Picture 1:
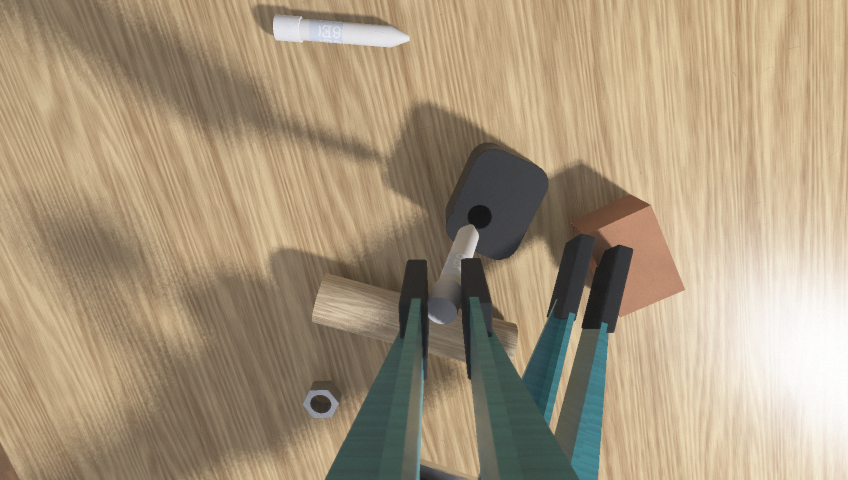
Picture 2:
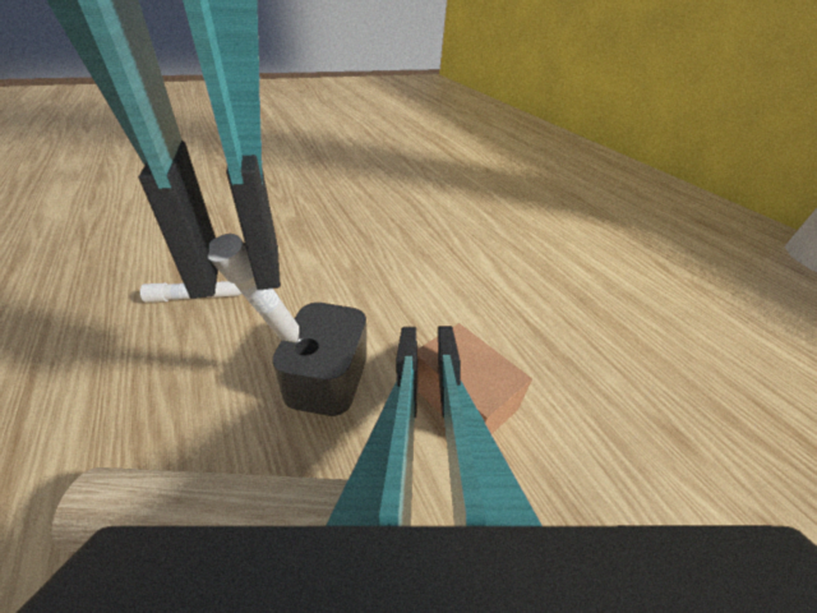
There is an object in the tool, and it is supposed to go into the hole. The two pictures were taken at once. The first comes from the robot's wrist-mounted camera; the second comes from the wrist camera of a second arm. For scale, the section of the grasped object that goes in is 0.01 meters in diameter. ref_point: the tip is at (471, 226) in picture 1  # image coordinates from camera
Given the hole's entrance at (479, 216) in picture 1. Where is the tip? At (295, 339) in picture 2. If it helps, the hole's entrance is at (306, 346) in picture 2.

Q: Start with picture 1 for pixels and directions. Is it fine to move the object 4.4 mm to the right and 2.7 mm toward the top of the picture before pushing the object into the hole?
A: Not yet. Tilt the object's rear end 13° to the right and 13° toward the top of the picture, pivoting on its tip. Then make that move, and slide it straight in.
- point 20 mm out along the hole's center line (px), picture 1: (482, 227)
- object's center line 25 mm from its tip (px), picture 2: (274, 312)
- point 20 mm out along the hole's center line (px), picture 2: (301, 317)
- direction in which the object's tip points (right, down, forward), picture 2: [0.10, 0.53, 0.84]
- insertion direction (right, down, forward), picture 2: [-0.06, 0.75, 0.66]
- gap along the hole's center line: 8.3 mm
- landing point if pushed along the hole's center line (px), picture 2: (297, 351)
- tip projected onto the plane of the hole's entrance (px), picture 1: (470, 222)
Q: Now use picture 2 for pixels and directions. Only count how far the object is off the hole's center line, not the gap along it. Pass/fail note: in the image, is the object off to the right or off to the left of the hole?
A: Off to the left
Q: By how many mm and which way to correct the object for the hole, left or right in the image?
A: 4.7 mm right
